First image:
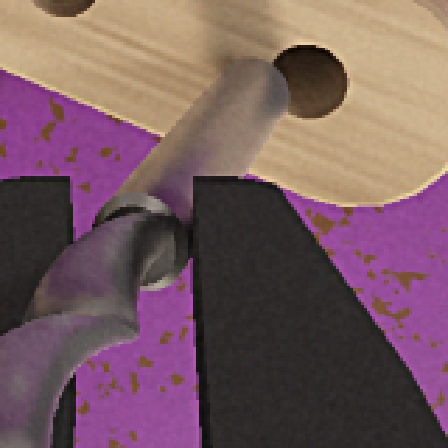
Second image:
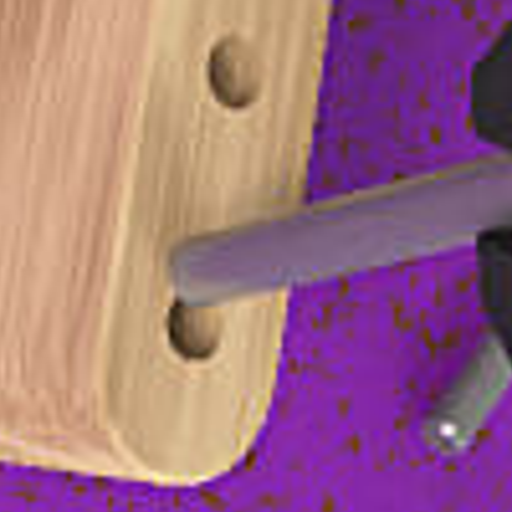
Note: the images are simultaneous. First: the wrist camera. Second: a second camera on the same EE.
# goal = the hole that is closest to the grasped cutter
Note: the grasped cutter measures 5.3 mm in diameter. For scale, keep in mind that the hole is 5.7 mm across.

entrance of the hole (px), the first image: [307, 81]
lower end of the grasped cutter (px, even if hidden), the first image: [254, 91]
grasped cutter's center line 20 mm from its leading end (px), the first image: [188, 177]
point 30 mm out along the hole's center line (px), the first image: [313, 304]
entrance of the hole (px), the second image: [196, 323]
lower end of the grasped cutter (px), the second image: [188, 274]
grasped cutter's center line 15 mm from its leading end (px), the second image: [349, 233]
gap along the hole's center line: 0.6 mm
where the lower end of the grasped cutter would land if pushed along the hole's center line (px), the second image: [182, 274]
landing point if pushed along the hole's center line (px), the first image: [254, 88]
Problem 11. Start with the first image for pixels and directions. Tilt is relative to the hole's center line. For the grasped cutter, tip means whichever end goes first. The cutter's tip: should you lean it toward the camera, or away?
toward
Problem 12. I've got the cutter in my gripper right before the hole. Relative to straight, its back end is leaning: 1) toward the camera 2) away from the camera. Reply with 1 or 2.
1
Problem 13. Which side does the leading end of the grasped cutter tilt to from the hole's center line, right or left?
right
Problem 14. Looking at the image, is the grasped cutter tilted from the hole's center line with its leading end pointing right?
yes
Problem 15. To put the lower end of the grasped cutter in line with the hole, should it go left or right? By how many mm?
3.8 mm right
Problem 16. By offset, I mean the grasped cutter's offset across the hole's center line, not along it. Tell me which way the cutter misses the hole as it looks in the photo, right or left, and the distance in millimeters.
Left, 3.8 millimeters
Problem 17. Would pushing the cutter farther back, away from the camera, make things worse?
Yes
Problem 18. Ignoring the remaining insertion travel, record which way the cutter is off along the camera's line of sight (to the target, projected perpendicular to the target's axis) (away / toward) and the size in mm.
Away, 0.8 mm
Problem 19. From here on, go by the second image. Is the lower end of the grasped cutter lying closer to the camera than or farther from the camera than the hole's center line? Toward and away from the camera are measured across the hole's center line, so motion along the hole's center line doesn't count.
closer
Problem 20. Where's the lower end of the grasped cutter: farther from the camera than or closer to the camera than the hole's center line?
closer
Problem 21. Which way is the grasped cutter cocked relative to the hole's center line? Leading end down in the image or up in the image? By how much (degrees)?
11° down
